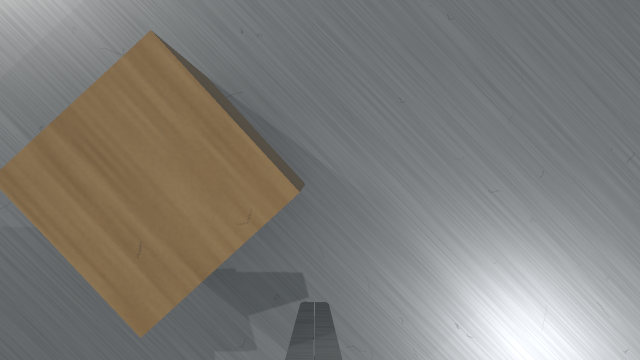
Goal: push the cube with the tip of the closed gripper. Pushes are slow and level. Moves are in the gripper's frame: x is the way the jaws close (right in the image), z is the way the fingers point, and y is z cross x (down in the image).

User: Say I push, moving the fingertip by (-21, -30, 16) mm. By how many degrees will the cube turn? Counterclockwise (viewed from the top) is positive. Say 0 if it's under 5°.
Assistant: 14

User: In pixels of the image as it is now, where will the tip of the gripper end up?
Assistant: (245, 190)

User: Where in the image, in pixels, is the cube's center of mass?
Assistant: (180, 182)

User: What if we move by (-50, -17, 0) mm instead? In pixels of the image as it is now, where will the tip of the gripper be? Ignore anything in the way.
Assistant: (129, 260)

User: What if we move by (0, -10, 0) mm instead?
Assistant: (314, 282)

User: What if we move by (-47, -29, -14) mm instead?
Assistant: (109, 261)
